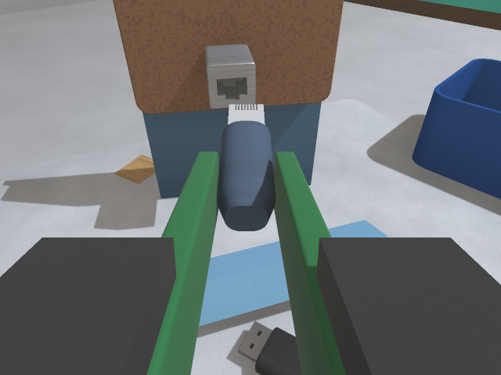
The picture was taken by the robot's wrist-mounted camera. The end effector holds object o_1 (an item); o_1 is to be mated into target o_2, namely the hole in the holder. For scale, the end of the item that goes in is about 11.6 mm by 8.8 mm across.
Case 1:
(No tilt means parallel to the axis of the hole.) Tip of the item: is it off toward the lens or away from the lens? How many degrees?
Toward the lens, 4°

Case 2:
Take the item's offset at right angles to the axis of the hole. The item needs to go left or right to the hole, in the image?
Left

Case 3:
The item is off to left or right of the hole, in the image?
Right

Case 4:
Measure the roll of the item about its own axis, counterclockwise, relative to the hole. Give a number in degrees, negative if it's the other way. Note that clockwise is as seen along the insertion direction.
0

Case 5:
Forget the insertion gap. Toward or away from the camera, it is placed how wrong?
Too much toward the camera

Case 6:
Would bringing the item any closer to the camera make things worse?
Yes

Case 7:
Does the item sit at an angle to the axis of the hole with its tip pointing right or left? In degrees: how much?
Right, 8°

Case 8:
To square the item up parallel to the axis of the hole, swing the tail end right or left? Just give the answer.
Right
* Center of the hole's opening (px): (232, 86)
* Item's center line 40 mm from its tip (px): (246, 195)
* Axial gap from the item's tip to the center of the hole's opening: 27 mm
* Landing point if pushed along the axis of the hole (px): (238, 81)
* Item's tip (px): (246, 112)
